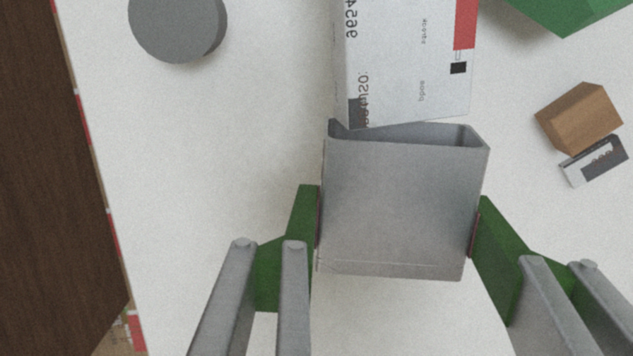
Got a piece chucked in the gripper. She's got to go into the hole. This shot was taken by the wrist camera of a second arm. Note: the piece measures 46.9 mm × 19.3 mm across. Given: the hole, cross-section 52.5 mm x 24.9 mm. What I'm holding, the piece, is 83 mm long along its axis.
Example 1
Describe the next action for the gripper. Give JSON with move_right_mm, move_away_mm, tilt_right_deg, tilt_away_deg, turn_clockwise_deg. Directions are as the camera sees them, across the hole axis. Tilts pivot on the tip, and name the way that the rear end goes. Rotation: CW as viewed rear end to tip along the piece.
{"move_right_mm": 1.3, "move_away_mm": -10.0, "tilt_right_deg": 6, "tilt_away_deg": 1, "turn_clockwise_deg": 17}

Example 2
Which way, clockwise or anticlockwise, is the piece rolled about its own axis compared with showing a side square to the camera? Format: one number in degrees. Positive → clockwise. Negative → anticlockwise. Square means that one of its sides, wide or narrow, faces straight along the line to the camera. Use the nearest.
-25
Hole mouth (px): [401, 131]
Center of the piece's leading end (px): [400, 115]
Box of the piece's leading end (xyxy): [334, 102, 469, 131]
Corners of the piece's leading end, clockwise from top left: [334, 117], [444, 102], [469, 114], [349, 131]
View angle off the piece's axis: 73°
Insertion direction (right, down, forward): [-0.05, 0.91, 0.41]
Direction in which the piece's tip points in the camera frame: [0.06, 0.91, 0.41]
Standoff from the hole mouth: 0.28 cm
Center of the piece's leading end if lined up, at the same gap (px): [402, 124]
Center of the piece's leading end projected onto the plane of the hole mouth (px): [399, 123]
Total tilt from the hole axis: 6°
